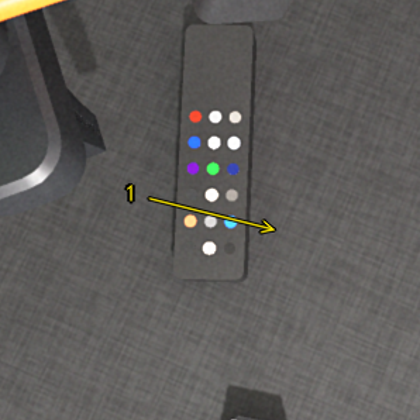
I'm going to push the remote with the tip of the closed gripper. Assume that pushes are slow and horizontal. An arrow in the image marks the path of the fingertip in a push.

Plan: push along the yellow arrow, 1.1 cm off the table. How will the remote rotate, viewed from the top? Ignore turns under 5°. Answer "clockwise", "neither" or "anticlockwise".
anticlockwise
